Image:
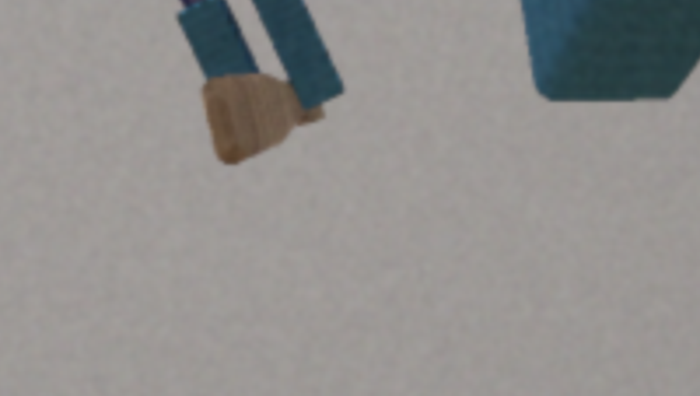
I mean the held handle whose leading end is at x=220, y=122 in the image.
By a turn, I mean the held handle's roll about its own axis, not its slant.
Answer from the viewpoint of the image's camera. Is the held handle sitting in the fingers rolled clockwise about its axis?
Yes
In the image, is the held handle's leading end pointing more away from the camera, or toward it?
Toward
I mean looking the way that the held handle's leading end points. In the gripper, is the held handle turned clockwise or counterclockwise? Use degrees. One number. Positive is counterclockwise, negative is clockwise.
11.3
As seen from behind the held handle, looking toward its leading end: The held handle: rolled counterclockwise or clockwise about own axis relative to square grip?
Counterclockwise
